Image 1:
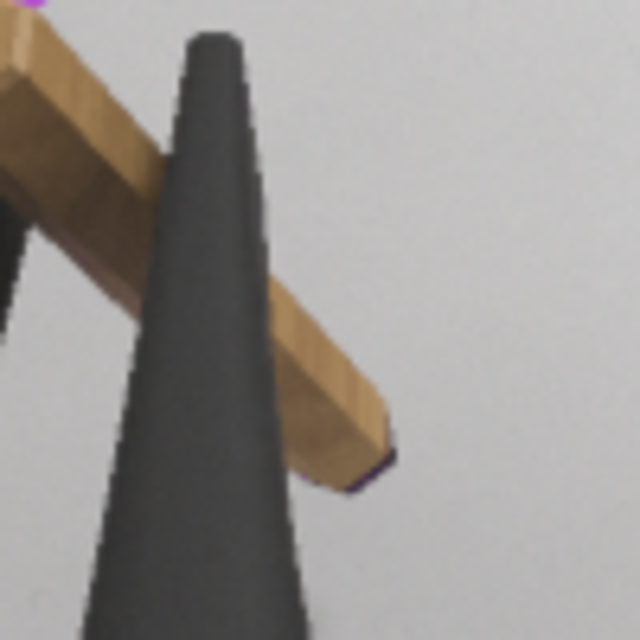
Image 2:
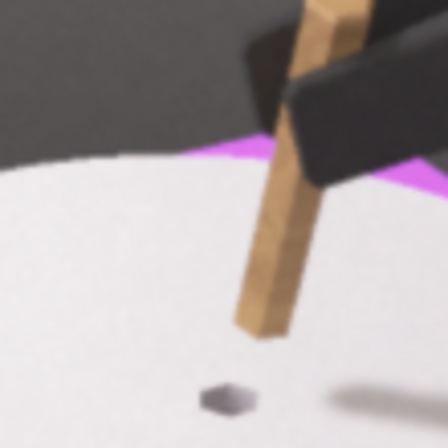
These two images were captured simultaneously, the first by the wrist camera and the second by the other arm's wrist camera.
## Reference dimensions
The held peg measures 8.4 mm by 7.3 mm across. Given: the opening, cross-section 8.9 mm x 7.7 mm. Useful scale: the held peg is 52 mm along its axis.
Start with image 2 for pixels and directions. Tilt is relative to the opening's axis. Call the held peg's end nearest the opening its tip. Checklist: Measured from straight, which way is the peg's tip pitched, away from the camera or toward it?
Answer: The tip is pitched 15° away from the camera.
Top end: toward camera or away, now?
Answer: toward
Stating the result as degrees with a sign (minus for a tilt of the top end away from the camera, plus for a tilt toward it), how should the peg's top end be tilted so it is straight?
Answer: -15°
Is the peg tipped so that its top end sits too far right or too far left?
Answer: right
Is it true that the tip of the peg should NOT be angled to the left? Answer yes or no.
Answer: yes
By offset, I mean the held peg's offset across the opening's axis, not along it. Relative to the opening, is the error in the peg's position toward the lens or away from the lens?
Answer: Away from the lens
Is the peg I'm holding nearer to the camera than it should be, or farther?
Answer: It's farther than it should be.
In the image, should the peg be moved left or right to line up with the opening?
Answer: Left
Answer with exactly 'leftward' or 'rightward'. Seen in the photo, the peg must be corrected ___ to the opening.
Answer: leftward
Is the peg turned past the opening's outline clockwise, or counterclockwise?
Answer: clockwise
